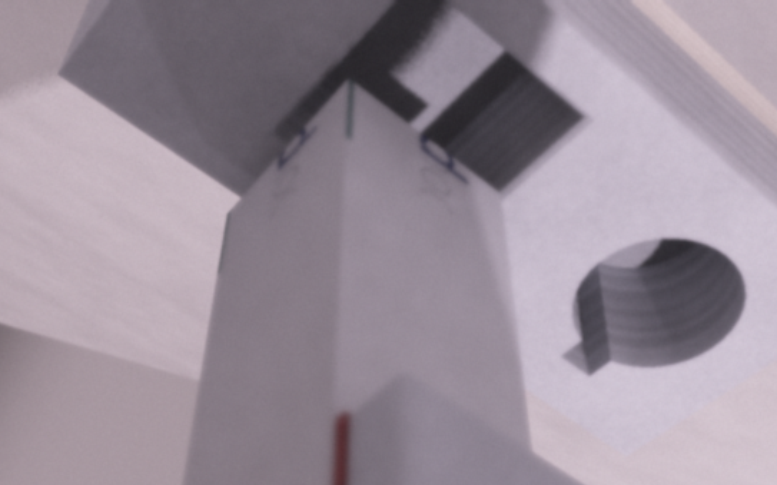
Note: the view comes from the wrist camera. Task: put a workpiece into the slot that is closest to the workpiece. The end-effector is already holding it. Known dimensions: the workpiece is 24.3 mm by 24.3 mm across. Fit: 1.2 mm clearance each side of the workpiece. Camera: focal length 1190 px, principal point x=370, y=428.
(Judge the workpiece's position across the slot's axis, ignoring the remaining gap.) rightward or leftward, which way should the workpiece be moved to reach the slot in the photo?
rightward
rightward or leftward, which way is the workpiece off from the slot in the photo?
leftward
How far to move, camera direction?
9 mm toward the camera.
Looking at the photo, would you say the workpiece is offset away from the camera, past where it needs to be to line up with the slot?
Yes
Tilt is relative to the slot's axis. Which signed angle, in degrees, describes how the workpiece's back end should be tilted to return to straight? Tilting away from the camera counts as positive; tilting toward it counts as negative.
+2°
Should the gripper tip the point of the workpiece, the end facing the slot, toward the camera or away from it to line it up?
Toward the camera
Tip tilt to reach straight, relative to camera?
2° toward the camera.
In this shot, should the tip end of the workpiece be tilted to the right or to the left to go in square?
It should be tilted to the right.
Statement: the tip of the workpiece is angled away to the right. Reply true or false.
false
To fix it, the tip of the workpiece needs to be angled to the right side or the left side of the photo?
It needs to be angled to the right side.
